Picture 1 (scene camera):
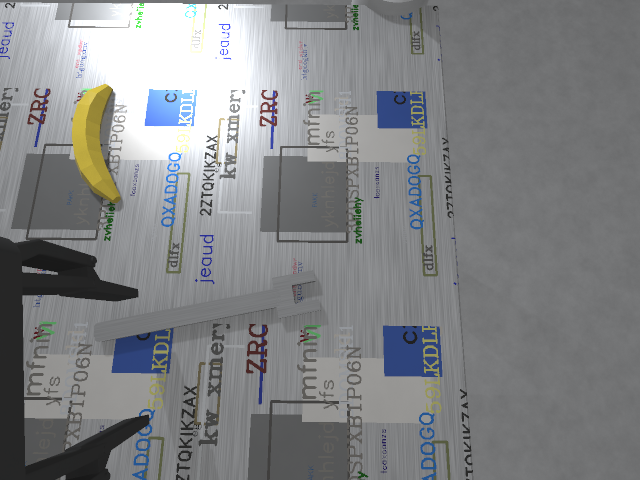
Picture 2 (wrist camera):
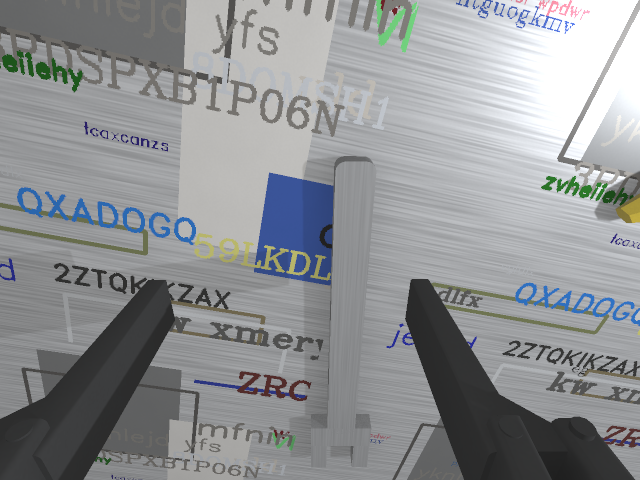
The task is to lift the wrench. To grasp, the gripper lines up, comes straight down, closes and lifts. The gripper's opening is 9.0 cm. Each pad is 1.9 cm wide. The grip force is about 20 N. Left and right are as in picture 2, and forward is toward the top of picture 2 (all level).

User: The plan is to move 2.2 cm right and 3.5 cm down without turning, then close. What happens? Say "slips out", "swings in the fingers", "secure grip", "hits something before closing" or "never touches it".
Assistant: secure grip

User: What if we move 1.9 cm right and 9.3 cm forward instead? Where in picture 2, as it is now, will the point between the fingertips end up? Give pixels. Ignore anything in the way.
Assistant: (348, 7)

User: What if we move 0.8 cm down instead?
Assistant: (291, 288)

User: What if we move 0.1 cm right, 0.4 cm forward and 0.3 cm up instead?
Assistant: (290, 297)

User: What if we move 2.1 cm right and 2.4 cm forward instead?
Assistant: (346, 243)

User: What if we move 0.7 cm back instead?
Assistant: (290, 314)
